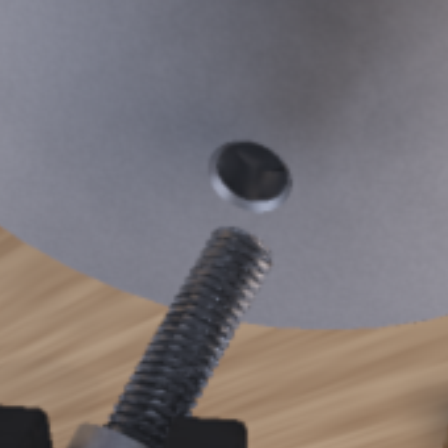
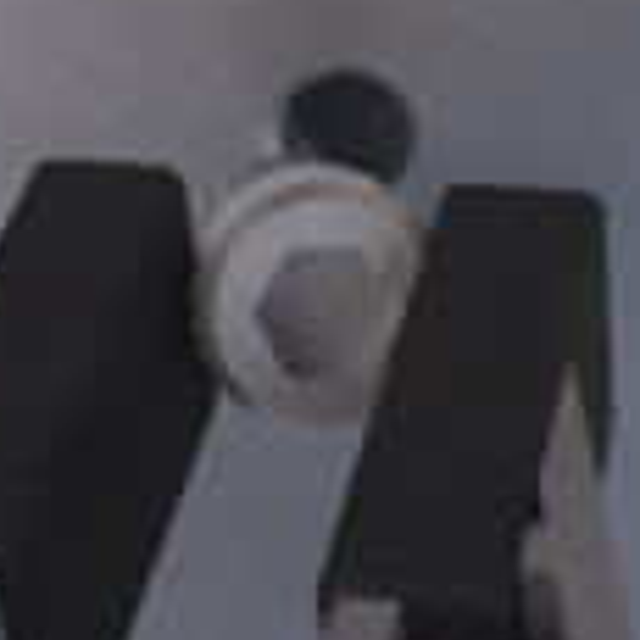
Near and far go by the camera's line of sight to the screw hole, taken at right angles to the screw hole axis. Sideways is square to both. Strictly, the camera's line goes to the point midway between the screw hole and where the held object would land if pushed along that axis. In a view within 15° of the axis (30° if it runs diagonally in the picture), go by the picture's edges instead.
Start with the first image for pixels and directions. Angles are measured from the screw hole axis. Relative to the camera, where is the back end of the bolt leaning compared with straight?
Away from the camera
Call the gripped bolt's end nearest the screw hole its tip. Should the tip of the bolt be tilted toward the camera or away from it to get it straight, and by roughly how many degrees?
Away from the camera, 20°
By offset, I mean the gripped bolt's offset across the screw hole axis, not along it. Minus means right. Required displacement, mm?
3.0 mm
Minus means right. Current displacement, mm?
-3.0 mm
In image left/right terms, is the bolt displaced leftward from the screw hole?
No
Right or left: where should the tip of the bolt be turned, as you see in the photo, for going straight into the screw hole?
left
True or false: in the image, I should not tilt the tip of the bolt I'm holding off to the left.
False
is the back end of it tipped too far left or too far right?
left
